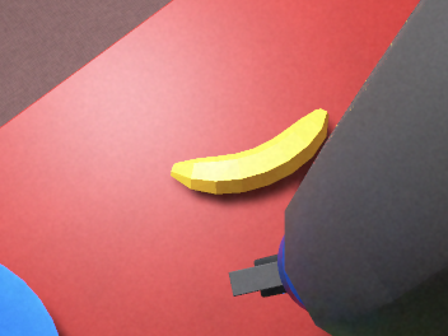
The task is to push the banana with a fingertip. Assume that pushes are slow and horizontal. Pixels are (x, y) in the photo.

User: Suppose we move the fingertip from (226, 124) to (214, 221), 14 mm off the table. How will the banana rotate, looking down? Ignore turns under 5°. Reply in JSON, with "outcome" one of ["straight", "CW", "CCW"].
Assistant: {"outcome": "CCW"}
